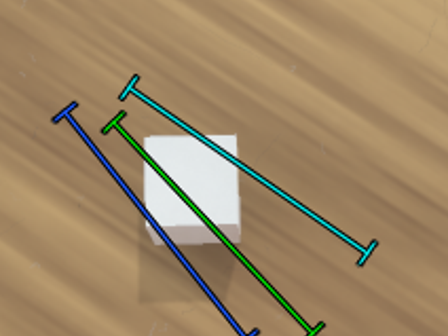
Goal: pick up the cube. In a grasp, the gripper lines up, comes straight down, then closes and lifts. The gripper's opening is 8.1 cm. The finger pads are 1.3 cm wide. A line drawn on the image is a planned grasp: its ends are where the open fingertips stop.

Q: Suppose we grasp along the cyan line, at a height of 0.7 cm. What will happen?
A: A finger catches its edge, and pushes it aside.
